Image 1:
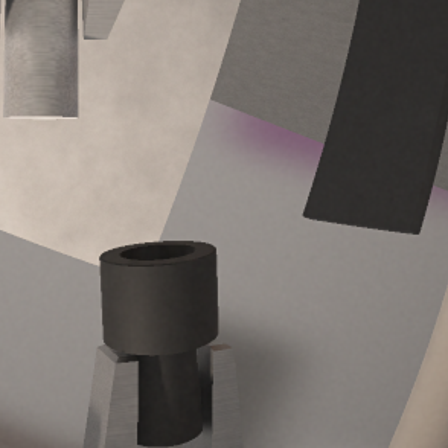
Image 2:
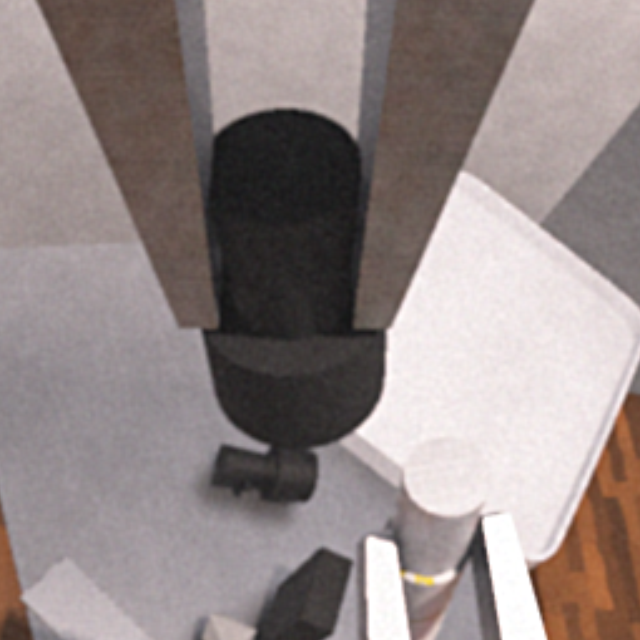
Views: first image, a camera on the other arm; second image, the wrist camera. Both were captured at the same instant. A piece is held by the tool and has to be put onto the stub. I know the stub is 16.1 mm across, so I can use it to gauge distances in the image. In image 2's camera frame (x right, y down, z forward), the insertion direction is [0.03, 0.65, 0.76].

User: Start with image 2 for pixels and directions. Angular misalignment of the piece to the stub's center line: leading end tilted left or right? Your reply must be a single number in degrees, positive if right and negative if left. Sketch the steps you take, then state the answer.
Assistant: Leading end at [299, 374]
30 mm back along its center line: [287, 249]
If it were straight, that would be at [302, 248]
The difference has a component of 14.3 px left
At about 7.68 px/mm, that's 14.3 / 7.68 = 1.9 mm
Its rear end leans asin(1.9 / 30) = 4° that way, so its leading end points right
Answer: +4

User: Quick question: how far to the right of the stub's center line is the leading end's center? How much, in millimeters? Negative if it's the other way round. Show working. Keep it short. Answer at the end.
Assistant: Leading end at [299, 374], stub at [448, 475]
Gap along the axis ≈ 30.7 mm
Pushed straight on, it lands at [296, 467]
Its miss has a component of 150.9 px left
Scale that way ≈ 5.6 px/mm
Offset = 150.9 / 5.6 = 26.9 mm
Answer: -26.9
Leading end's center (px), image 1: [157, 251]
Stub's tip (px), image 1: [40, 118]
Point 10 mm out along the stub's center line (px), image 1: [40, 164]
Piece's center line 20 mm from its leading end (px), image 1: [160, 333]
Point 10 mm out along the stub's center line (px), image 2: [456, 448]
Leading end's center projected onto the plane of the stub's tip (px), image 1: [158, 118]
